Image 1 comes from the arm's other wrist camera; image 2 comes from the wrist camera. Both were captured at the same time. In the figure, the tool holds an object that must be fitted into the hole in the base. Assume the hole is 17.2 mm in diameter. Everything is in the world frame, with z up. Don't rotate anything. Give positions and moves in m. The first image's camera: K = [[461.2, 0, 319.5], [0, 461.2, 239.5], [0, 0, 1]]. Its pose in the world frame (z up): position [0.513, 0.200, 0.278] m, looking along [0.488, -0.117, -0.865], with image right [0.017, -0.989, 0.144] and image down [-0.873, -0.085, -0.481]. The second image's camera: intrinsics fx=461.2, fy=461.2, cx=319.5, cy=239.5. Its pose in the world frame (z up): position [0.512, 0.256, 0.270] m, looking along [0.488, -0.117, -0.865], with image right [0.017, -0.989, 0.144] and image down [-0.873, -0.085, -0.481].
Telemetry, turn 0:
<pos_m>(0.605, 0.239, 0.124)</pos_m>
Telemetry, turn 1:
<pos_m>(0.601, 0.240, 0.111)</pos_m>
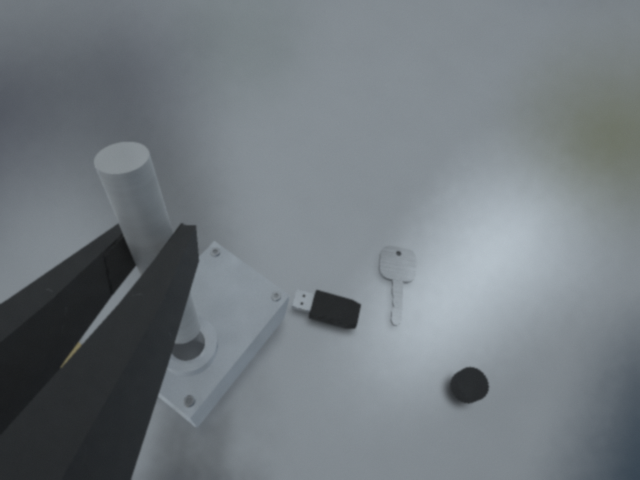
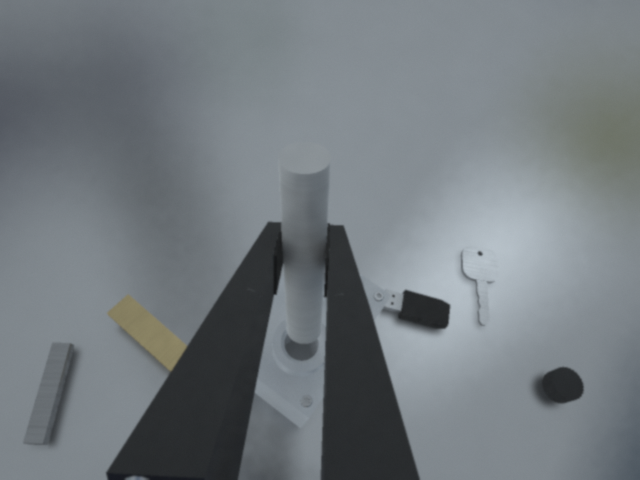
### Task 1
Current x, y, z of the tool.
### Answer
(0.601, 0.240, 0.111)
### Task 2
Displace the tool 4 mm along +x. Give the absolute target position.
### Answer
(0.605, 0.240, 0.111)
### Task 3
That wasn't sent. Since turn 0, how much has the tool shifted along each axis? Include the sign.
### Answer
(-0.004, 0.001, -0.013)
